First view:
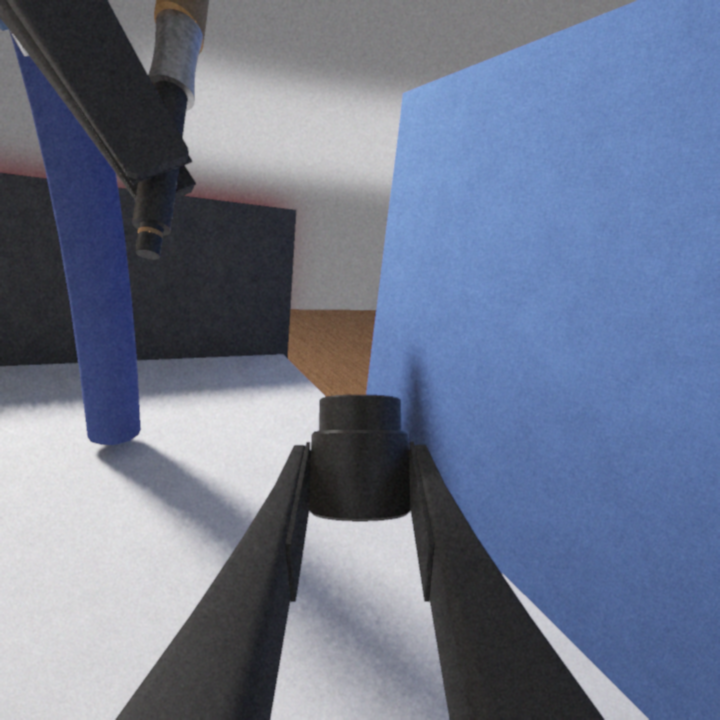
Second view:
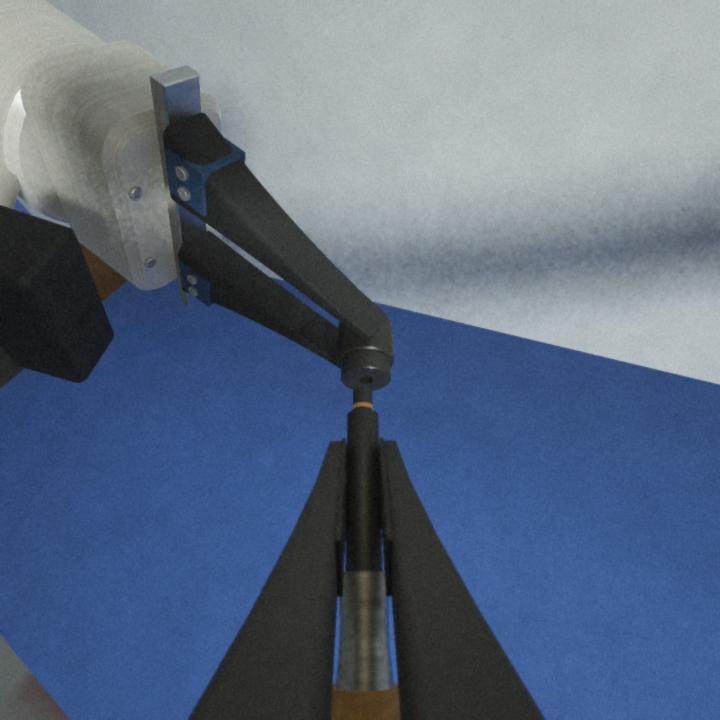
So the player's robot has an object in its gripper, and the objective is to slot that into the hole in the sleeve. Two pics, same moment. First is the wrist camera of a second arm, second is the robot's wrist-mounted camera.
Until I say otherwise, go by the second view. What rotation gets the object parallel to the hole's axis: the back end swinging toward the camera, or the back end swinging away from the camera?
toward

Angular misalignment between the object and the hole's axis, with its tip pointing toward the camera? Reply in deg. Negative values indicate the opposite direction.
2

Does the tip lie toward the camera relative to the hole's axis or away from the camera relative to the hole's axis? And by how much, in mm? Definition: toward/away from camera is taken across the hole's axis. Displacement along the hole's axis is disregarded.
toward, 44.9 mm

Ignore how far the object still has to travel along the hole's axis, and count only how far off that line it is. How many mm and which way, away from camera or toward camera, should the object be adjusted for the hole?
44.9 mm away from the camera.
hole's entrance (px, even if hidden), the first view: [359, 398]
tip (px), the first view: [147, 254]
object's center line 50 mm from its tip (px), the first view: [176, 49]
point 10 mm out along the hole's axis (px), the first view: [359, 354]
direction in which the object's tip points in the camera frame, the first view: [-0.03, 0.98, -0.20]
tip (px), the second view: [362, 390]
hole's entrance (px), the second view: [365, 380]
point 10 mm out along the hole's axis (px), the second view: [366, 405]
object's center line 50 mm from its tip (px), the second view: [364, 649]
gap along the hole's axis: 27.7 mm
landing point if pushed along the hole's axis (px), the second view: [361, 299]
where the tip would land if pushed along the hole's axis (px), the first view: [133, 391]
